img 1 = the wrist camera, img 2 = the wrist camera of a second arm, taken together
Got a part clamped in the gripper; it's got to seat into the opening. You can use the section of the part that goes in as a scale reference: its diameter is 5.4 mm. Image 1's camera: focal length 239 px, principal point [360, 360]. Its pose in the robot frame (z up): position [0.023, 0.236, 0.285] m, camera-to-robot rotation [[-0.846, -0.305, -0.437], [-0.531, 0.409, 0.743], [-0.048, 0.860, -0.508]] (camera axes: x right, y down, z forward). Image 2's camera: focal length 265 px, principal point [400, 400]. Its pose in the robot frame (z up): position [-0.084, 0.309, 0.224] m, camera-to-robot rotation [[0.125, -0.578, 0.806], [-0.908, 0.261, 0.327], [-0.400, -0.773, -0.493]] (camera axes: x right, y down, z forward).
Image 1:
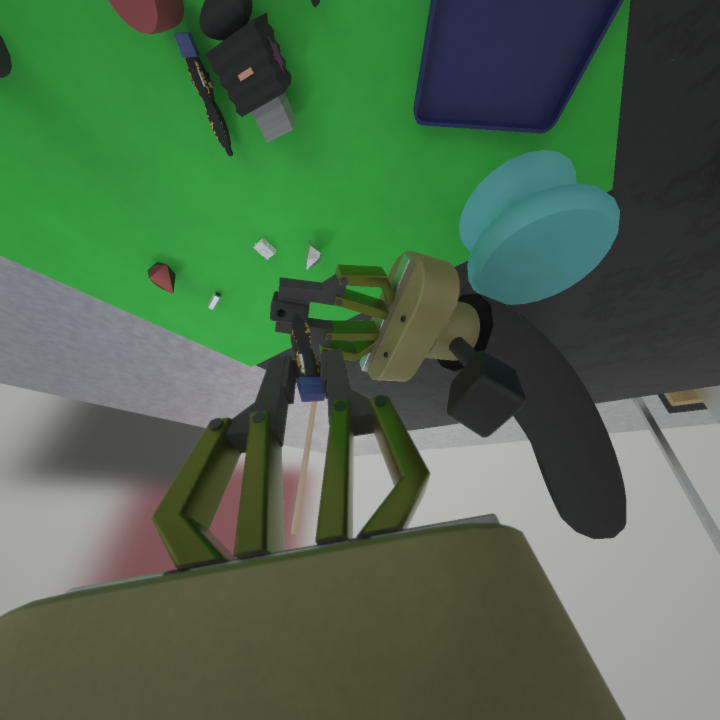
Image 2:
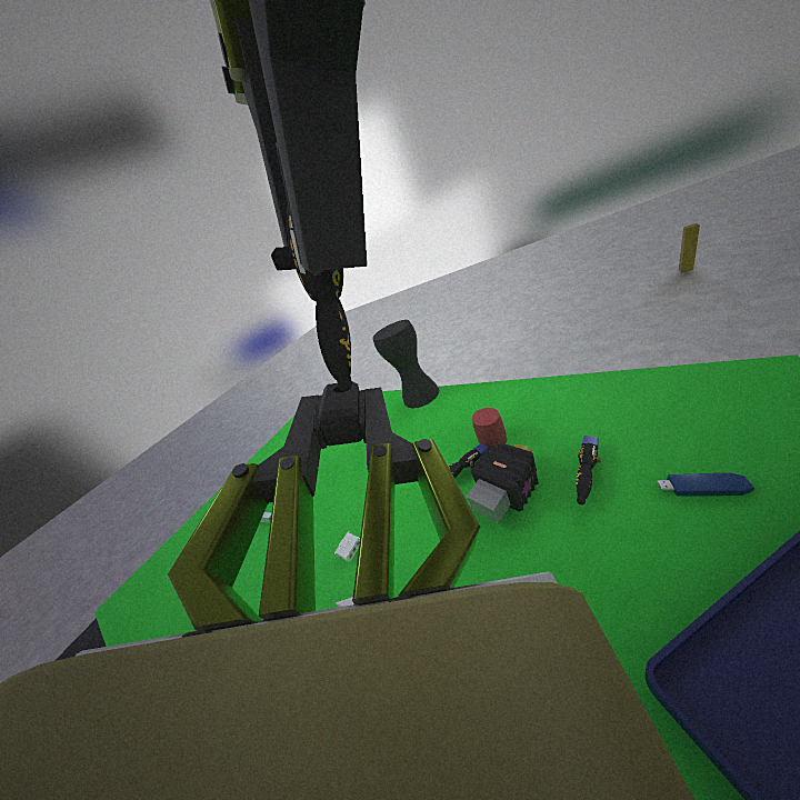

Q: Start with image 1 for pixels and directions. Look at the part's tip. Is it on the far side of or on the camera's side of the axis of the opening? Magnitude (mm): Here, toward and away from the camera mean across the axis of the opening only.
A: 4 mm to the camera's side

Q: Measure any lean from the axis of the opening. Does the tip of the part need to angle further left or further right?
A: Further right

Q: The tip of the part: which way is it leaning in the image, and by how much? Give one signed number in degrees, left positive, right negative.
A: 10°

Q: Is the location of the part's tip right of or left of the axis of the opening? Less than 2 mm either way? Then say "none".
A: right

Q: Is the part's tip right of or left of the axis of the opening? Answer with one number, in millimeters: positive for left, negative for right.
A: -9
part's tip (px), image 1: [295, 316]
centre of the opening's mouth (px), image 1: [281, 313]
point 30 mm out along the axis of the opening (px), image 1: [275, 341]
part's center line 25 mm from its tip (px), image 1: [301, 339]
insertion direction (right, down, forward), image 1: [-0.13, -0.67, 0.73]
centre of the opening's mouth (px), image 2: [341, 388]
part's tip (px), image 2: [345, 387]
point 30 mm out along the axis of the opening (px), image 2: [324, 319]
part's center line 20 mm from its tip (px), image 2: [336, 343]
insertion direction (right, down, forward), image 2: [0.07, 0.82, 0.57]
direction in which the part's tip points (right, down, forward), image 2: [0.02, 0.71, 0.70]
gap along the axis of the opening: 6 mm
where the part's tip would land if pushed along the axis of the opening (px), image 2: [348, 399]
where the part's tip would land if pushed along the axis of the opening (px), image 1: [296, 311]

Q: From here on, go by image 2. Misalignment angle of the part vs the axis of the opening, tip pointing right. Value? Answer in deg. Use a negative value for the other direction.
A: 0
